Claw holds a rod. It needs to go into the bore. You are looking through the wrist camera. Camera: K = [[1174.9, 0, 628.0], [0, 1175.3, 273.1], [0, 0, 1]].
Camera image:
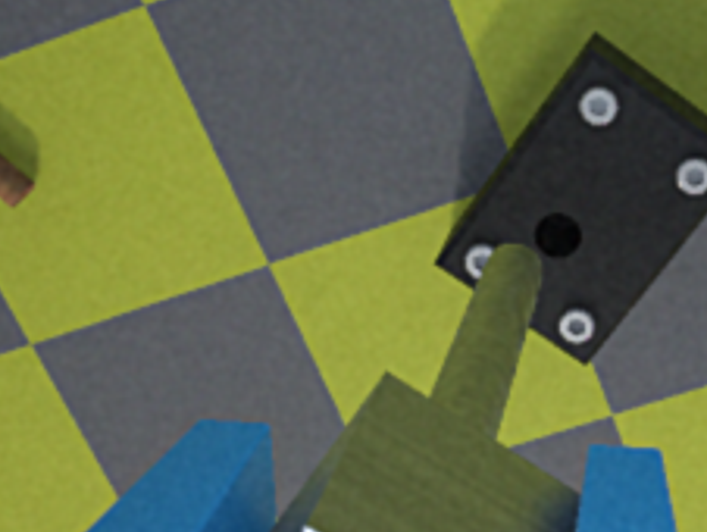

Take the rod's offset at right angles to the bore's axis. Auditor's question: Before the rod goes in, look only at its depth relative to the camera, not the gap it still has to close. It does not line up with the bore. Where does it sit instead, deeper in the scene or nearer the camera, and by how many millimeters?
Nearer the camera, 6.6 mm

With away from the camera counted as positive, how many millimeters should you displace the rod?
6.6 mm

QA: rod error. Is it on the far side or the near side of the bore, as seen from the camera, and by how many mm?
Near side, 6.6 mm

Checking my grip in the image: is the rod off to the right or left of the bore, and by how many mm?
Left, 4.4 mm

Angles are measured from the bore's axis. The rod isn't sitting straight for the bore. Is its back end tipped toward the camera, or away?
Away

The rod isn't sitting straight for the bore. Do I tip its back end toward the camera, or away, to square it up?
Toward

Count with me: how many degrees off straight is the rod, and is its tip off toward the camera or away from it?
2 degrees, toward the camera.
